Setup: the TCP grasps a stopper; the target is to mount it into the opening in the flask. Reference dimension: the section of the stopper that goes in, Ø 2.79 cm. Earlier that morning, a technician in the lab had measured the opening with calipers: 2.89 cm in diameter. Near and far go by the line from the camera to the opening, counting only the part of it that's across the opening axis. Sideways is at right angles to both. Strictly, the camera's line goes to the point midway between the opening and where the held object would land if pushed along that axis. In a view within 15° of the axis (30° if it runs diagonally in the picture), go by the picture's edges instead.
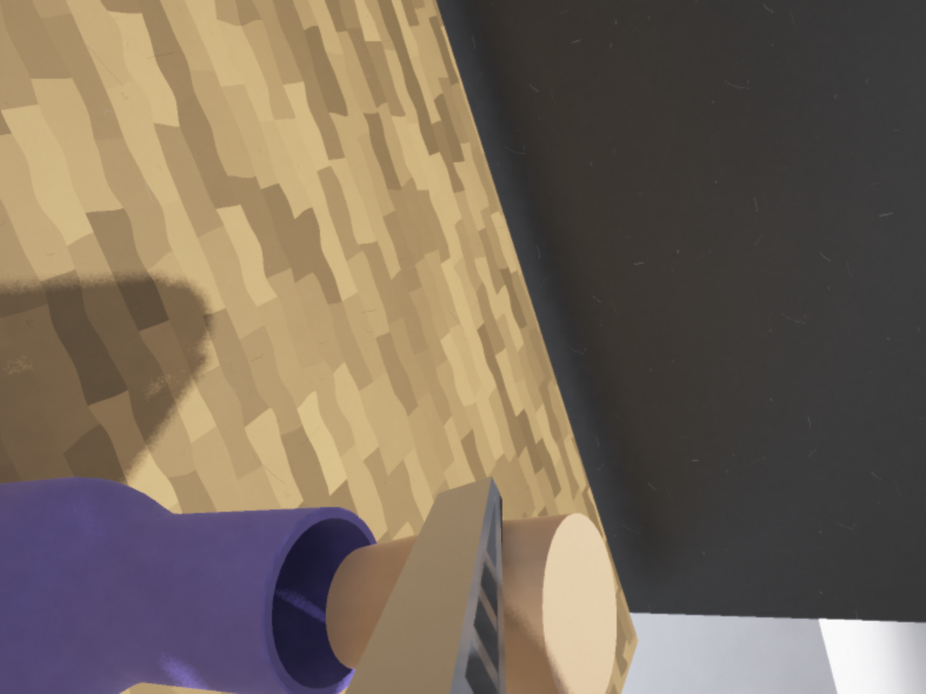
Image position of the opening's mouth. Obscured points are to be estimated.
(330, 599)

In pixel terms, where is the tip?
(364, 606)

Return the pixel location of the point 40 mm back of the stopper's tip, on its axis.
(556, 608)

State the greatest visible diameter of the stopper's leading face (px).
123 px

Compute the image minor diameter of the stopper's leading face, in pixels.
71 px

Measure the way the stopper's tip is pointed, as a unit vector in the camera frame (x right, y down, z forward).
[-0.87, 0.19, 0.45]

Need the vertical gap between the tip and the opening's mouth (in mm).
3.3 mm

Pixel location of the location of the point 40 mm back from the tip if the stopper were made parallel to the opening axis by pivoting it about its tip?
(554, 613)

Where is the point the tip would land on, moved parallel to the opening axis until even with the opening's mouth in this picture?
(350, 605)

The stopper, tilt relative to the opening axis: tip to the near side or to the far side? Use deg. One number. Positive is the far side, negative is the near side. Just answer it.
-1

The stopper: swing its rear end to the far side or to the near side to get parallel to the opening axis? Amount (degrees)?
Near side, 1°

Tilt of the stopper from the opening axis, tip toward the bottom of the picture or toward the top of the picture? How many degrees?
Down, 1°

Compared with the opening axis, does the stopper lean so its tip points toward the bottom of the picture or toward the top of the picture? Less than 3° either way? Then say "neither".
neither

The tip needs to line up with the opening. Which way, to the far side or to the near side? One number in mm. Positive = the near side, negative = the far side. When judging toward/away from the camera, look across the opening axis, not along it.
5.7

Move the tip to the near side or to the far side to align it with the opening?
Near side

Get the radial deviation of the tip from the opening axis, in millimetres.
5.8 mm
